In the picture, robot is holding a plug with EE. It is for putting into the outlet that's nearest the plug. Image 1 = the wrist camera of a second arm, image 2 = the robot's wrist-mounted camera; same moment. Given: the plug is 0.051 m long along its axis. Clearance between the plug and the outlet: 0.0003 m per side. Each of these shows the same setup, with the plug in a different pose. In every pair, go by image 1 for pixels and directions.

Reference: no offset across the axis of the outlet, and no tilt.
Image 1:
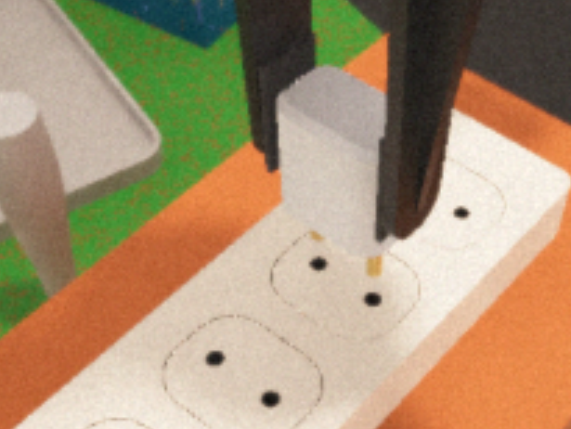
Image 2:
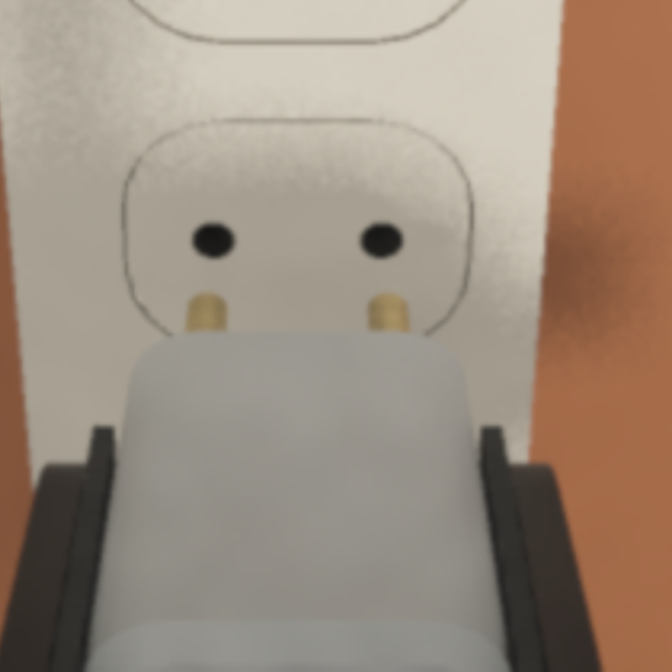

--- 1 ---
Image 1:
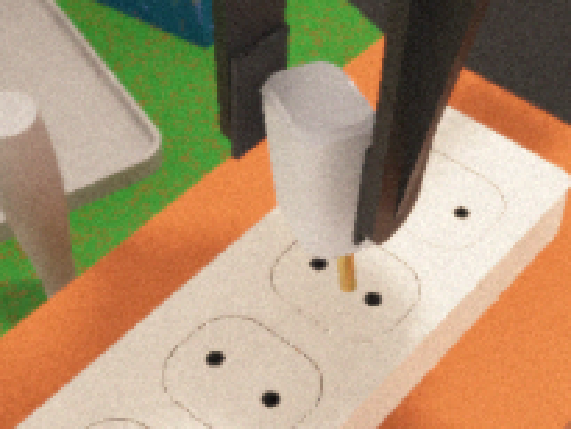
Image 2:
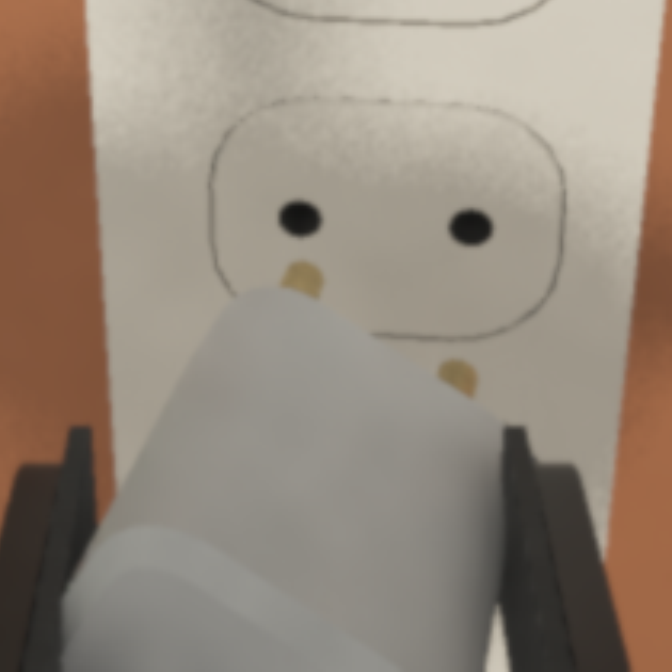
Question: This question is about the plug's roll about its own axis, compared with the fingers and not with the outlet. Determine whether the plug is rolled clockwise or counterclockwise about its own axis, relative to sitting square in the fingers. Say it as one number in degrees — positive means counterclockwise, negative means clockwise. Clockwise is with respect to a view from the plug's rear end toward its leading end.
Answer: -29.0
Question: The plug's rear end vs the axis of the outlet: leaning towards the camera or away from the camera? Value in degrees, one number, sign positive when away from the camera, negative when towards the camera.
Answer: 9.4
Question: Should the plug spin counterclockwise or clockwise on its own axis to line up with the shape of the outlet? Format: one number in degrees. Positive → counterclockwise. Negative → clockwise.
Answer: 28.3
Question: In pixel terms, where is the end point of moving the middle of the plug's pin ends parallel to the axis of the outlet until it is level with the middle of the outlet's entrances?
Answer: [334, 292]
